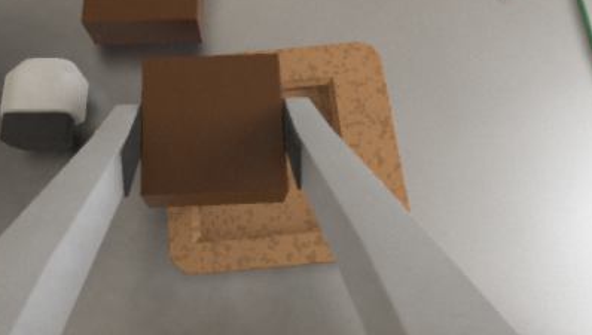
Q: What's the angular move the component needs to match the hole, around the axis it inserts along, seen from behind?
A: 2 degrees counterclockwise

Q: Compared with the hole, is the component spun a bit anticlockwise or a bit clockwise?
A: clockwise

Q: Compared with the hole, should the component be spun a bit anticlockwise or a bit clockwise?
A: anticlockwise

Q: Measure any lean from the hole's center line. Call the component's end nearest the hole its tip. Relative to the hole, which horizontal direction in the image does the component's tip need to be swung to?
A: Right

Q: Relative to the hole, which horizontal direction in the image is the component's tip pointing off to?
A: Left

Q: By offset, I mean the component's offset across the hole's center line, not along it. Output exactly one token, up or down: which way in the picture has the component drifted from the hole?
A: up

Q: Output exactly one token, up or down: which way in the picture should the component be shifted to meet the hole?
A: down

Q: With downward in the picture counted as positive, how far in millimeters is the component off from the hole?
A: -1.6 mm

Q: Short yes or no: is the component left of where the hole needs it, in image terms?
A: Yes

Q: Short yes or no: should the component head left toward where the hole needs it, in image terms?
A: No

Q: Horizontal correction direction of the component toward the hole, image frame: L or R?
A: R
